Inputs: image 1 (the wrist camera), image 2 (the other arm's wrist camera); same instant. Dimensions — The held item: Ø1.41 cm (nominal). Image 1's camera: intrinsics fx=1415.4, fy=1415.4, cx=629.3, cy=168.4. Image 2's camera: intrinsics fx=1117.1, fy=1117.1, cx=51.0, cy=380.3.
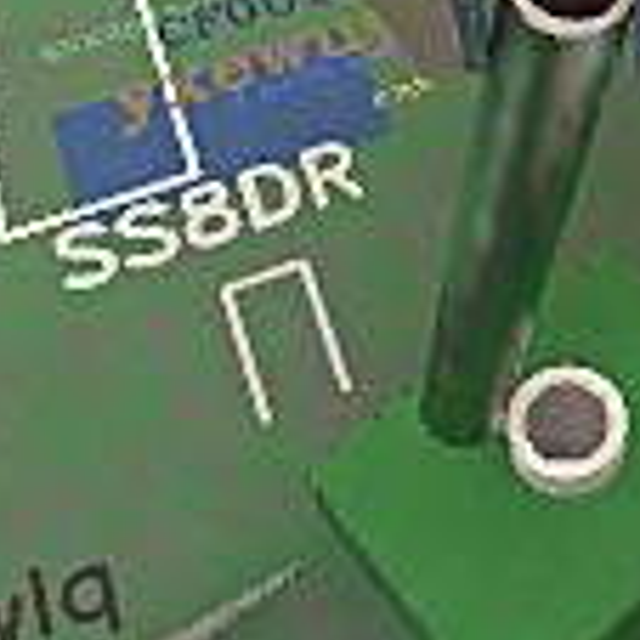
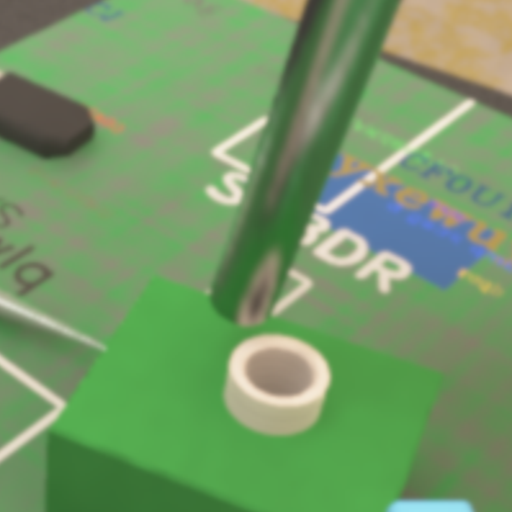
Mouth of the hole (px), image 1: [566, 420]
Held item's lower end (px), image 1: [462, 407]
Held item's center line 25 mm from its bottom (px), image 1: [478, 343]
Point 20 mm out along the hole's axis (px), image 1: [564, 370]
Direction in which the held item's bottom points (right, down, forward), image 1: [-0.20, 0.53, 0.83]
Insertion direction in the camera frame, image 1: [-0.02, 0.54, 0.84]
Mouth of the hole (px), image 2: [279, 369]
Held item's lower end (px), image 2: [242, 298]
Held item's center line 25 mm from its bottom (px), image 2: [272, 218]
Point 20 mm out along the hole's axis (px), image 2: [297, 296]
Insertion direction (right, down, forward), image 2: [-0.03, 0.69, 0.72]
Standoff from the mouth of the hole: 0.0049 m
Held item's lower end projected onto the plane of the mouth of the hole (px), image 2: [238, 316]
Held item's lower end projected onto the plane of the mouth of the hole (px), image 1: [464, 419]
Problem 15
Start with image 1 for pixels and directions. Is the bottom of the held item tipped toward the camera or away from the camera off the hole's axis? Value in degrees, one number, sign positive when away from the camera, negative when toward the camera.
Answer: 2
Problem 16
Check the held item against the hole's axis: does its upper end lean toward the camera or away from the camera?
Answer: Toward
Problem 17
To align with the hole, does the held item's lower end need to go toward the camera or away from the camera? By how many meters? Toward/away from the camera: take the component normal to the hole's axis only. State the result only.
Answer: 0.0029 m toward
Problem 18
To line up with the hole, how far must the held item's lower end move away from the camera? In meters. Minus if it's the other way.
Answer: -0.0029
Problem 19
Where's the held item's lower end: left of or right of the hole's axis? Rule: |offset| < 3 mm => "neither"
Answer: Left
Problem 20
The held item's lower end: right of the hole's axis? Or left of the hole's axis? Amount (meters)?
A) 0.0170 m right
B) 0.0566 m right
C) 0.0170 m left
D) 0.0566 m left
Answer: C
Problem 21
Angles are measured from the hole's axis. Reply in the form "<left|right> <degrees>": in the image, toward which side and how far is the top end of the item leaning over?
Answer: right 10
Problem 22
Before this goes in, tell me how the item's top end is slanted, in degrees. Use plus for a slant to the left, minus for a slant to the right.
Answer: -10°
